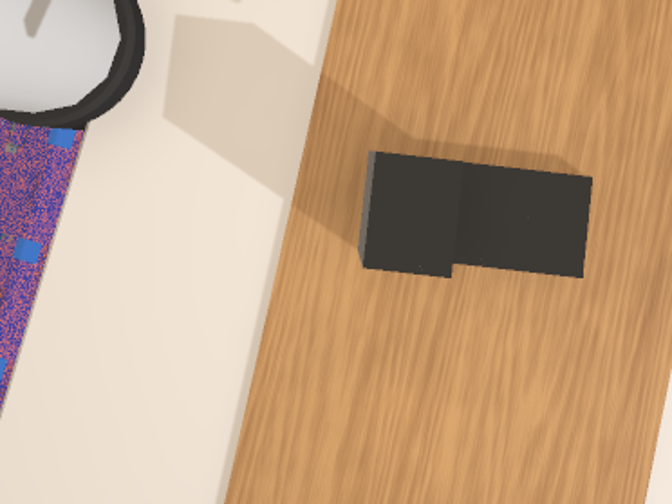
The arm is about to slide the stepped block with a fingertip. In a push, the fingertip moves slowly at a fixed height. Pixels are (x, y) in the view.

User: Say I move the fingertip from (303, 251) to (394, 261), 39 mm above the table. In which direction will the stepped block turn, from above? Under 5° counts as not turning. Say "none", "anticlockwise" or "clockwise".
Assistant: anticlockwise
